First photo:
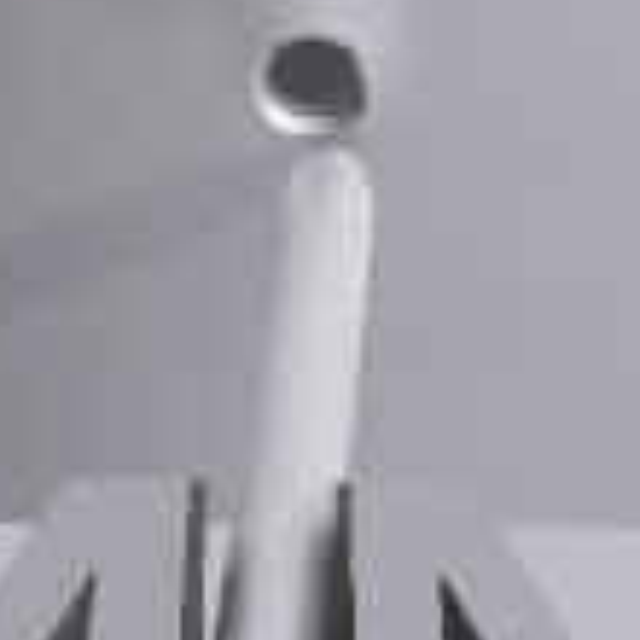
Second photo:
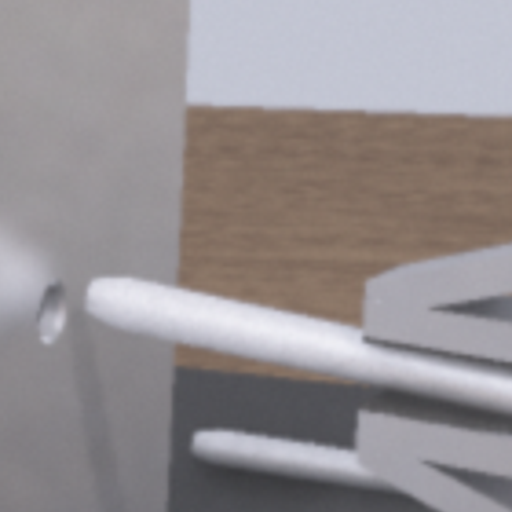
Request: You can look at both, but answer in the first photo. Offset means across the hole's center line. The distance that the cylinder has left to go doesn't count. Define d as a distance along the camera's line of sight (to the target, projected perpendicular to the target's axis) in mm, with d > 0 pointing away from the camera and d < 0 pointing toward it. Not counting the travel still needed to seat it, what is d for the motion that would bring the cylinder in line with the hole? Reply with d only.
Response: -4

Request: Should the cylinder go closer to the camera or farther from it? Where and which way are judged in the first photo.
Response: Closer

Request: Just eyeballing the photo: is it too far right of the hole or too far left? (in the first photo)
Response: It's too far right.

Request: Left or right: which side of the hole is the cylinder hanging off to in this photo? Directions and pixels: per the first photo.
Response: right

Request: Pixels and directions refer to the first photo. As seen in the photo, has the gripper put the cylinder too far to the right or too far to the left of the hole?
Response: It has put it too far to the right.

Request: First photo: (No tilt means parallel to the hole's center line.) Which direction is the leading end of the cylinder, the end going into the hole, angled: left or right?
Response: right

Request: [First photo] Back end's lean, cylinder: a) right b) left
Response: b
